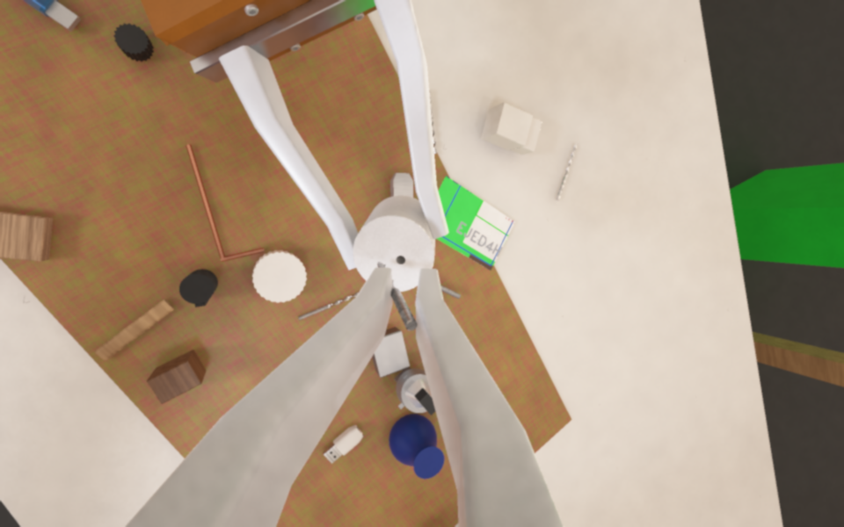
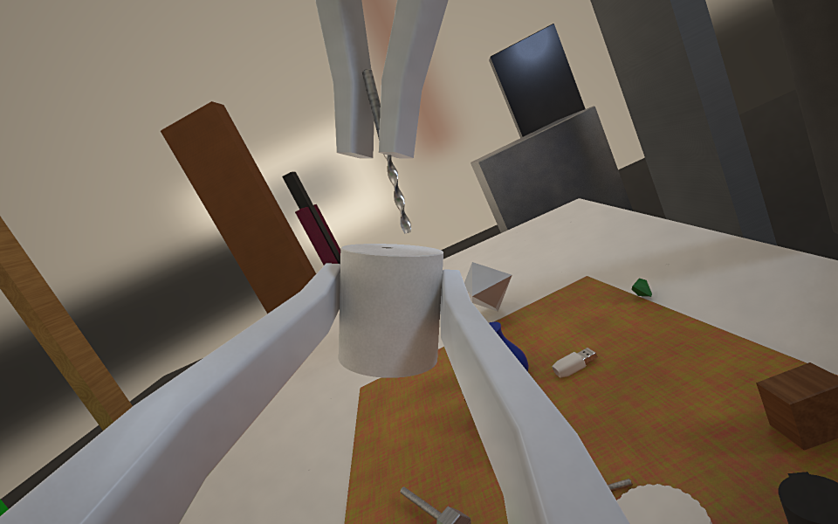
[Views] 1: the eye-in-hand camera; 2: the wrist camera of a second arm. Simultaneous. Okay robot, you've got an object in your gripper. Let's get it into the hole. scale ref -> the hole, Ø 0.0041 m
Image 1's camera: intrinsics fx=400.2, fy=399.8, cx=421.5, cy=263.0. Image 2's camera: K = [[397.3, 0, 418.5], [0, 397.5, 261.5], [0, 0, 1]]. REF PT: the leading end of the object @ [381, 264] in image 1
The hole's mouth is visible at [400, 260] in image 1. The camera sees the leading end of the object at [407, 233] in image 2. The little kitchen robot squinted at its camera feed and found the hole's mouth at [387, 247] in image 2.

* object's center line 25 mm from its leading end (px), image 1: [392, 287]
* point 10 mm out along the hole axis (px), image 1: [398, 269]
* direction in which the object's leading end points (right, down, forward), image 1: [-0.25, -0.32, 0.91]
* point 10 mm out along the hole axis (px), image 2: [388, 218]
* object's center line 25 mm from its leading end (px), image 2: [389, 159]
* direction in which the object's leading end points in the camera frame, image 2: [0.24, 0.97, 0.06]
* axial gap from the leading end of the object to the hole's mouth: 5.6 mm
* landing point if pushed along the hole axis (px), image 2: [407, 249]
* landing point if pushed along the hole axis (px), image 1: [382, 259]

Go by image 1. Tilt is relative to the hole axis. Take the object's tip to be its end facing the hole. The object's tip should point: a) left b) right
b

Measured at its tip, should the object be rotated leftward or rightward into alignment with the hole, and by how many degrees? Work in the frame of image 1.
Rightward, 16°

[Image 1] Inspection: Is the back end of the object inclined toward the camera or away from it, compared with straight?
The back end is inclined 8° toward the camera.

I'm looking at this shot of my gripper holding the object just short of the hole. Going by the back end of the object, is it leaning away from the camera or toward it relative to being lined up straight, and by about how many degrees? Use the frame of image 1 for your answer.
Toward the camera, 8°

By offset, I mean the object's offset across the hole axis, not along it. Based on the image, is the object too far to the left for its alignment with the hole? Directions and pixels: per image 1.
Yes

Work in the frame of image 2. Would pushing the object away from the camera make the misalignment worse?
No

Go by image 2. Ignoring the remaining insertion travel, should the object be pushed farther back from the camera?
Yes.
